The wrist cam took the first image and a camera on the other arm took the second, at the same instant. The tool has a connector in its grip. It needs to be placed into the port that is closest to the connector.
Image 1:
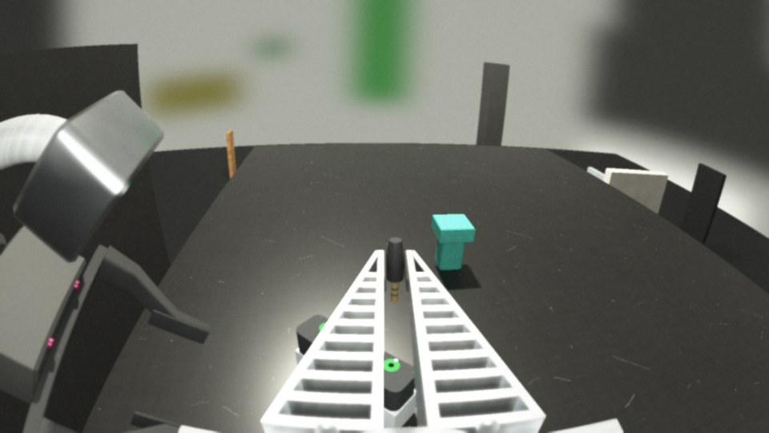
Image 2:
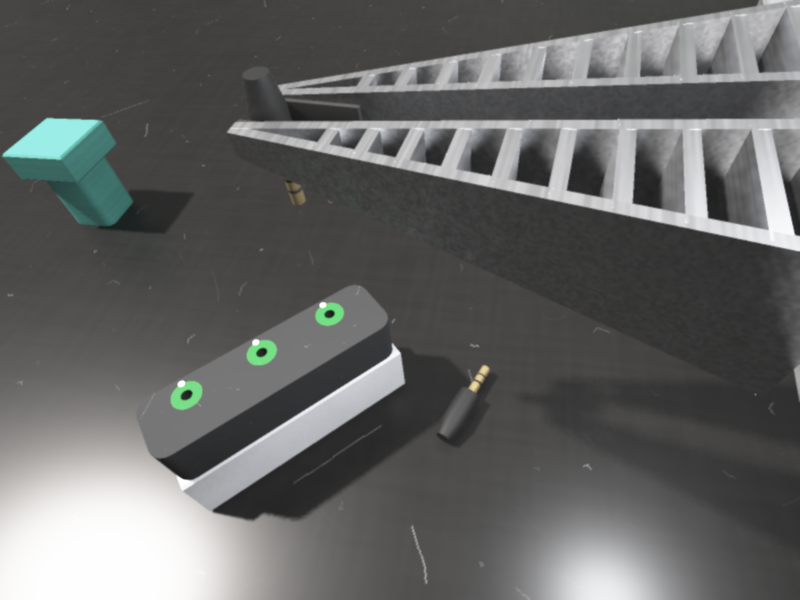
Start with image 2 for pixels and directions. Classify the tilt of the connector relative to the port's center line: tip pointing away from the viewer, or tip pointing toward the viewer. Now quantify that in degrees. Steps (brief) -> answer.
Tip at (299, 202)
30 mm back along its center line: (262, 94)
If it were straight, that would be at (265, 91)
The difference has a component of 1.8 px toward the viewer
At about 2.17 px/mm, that's 1.8 / 2.17 = 0.8 mm
Its top leans asin(0.8 / 30) = 2° that way, so its tip points away from the viewer
Final answer: away, 2°

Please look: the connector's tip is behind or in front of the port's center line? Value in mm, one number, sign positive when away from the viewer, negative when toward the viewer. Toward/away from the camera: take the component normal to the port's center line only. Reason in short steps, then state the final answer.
Image 2: tip at (299, 202), port at (329, 314)
Image 1: tip at (394, 301), port at (391, 365)
Let g be the gap along the axis, d the offset away from image 2's camera, and s the offset to the right in image 2
s ≈ 1.3 mm
In image 2 it looks 30.5 mm out along the axis: 0.64 g + 0.77 d = 30.5
In image 1 it looks -0.6 mm across the axis (right is positive): 0.76 d + 0.65 s = -0.6
Solving: g = 49.9 mm, d = -1.9 mm
Final answer: -1.9
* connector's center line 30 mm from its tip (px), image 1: (395, 248)
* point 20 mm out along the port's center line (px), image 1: (392, 341)
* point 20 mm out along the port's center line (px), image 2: (317, 275)
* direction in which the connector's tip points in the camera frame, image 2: [0.09, 0.61, 0.79]
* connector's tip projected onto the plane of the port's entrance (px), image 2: (334, 317)
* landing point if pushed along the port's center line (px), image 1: (389, 367)
